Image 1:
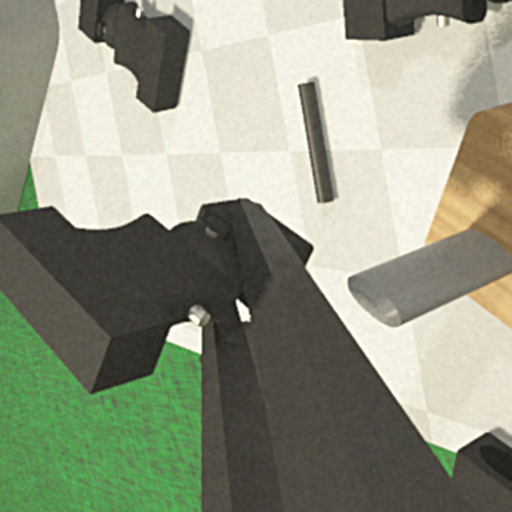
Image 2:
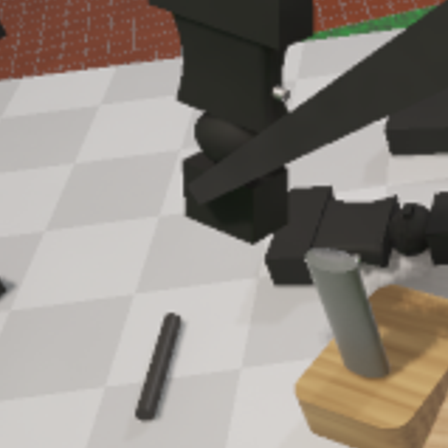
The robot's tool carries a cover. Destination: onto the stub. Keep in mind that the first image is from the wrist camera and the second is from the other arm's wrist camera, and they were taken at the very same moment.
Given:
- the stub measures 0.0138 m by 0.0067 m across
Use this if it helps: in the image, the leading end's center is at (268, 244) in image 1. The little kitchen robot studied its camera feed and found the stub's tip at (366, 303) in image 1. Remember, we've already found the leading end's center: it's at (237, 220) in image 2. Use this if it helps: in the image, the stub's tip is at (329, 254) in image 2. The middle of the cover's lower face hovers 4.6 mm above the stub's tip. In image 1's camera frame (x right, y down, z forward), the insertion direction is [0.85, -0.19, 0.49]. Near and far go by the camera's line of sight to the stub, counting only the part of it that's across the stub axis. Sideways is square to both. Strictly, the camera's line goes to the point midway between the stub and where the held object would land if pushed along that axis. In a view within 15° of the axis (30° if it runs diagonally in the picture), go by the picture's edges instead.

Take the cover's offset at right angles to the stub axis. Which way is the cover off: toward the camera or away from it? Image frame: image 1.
Away from the camera, 15.5 mm.
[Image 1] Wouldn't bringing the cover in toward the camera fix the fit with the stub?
Yes
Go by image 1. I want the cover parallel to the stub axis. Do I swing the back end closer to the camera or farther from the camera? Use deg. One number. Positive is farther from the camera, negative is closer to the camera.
17
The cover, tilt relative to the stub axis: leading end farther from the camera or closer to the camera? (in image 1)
farther
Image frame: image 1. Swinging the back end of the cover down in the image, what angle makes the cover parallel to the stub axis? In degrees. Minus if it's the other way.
3
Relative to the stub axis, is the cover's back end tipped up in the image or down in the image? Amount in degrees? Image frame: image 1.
up, 3°
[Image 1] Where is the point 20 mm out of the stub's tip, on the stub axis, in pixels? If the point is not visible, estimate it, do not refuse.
(288, 337)
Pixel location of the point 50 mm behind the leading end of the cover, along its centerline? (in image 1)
(89, 286)
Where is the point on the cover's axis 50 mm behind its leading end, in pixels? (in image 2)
(230, 9)
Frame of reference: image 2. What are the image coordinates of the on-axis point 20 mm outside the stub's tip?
(305, 184)
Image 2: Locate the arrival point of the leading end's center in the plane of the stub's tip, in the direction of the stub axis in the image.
(243, 235)
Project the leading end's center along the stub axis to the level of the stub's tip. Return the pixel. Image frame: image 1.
(285, 239)
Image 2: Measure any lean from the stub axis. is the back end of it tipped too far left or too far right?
right
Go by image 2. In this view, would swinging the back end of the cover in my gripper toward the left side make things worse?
No
